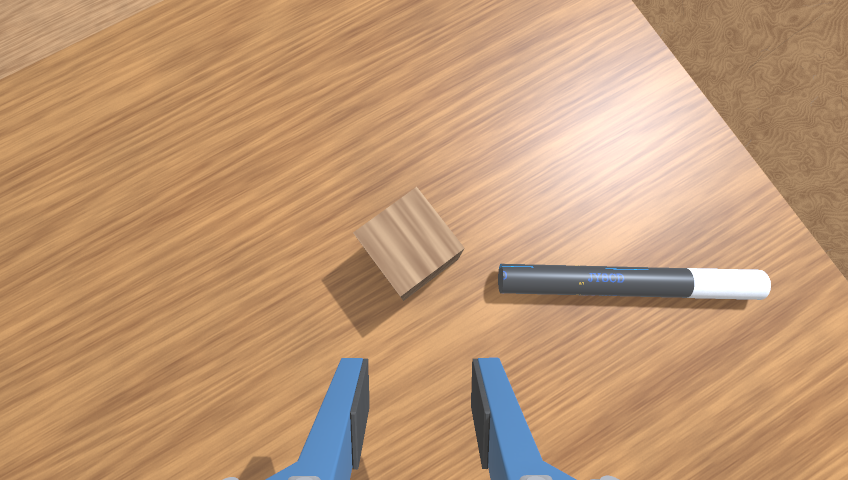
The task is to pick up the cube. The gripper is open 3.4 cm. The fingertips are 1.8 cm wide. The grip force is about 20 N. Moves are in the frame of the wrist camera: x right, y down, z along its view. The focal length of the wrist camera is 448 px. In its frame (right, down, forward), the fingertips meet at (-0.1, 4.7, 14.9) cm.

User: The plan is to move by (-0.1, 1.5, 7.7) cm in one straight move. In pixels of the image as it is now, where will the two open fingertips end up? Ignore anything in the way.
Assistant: (386, 363) and (453, 363)

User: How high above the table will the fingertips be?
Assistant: 1.5 cm

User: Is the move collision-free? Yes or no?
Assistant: Yes
